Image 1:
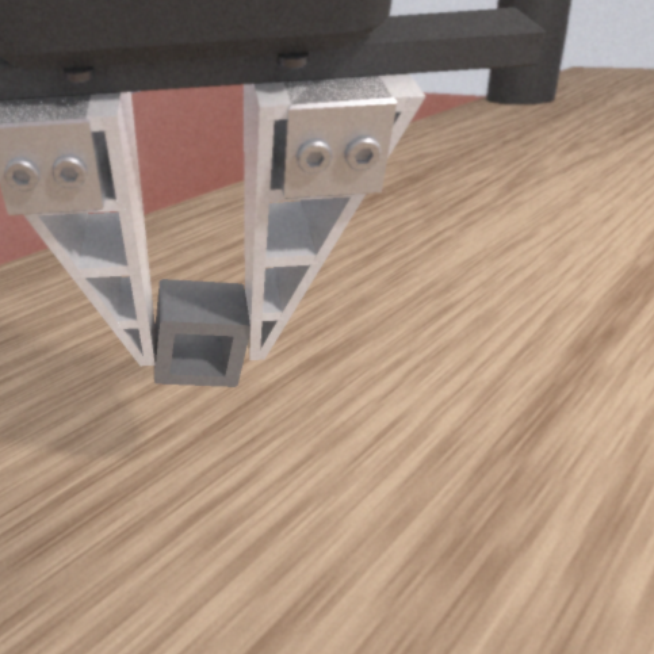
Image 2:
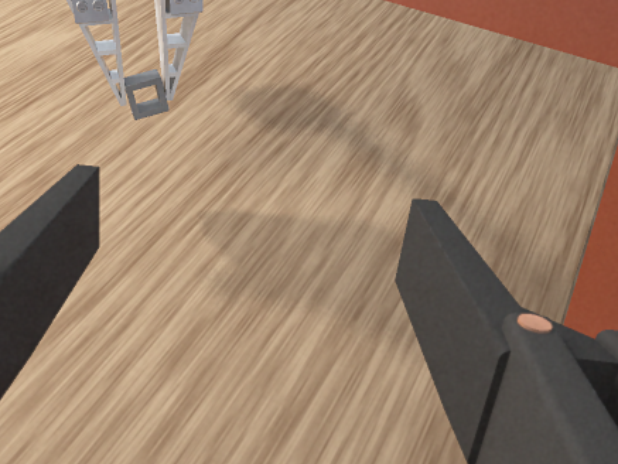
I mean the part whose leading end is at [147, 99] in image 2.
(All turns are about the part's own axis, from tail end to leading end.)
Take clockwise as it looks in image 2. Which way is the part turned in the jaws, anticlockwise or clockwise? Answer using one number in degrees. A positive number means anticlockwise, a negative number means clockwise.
9
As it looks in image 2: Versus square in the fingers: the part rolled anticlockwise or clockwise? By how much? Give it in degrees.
anticlockwise, 9°
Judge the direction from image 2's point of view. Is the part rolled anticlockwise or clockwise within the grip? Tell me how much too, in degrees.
anticlockwise, 9°
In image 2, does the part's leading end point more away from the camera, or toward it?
toward
